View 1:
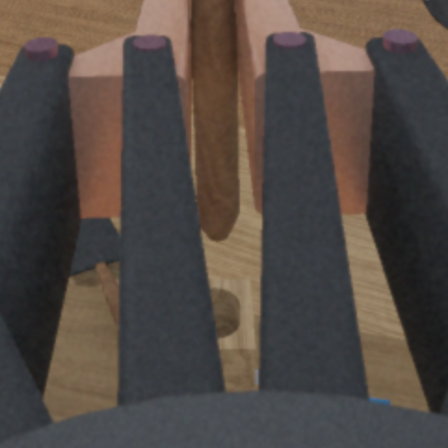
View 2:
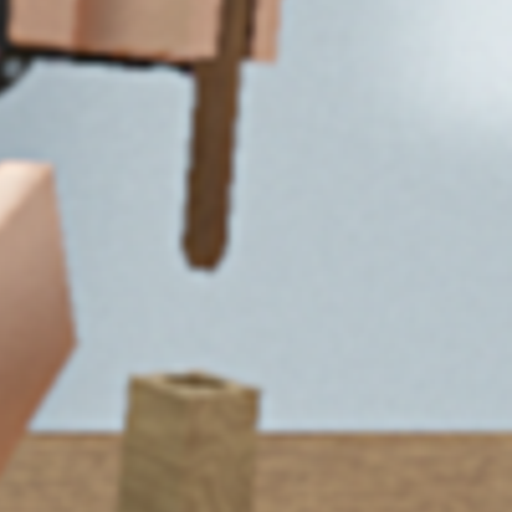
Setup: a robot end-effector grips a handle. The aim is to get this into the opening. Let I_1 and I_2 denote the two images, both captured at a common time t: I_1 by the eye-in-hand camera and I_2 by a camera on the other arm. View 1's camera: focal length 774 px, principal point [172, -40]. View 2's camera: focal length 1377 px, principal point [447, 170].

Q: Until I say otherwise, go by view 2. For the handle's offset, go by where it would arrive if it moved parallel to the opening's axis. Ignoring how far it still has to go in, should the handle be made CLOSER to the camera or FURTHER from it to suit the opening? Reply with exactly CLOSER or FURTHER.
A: FURTHER
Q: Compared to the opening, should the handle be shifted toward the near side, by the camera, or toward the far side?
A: Toward the far side, 2 mm.
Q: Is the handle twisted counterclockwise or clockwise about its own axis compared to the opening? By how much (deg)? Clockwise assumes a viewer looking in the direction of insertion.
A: 17 degrees clockwise
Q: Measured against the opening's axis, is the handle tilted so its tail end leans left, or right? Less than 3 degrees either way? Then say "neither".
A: neither
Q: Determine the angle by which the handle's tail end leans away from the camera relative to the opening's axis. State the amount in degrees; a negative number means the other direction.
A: 1
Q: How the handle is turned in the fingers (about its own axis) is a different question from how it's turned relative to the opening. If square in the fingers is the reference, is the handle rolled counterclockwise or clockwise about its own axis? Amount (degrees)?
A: 18 degrees clockwise
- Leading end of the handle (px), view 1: [219, 230]
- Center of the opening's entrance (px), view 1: [215, 312]
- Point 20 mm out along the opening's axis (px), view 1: [213, 240]
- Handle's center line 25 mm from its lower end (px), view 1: [216, 133]
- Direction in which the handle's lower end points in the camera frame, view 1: [0.04, 0.93, 0.36]
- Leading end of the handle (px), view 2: [202, 270]
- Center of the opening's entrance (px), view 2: [194, 381]
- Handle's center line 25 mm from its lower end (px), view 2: [212, 141]
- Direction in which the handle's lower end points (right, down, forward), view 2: [-0.08, 1.00, 0.02]
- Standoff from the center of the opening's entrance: 22 mm
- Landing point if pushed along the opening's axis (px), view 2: [192, 382]
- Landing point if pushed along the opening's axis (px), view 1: [220, 308]
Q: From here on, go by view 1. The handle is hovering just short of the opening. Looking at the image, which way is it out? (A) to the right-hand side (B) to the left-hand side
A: A
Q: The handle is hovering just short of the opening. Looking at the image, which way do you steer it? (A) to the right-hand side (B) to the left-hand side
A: B
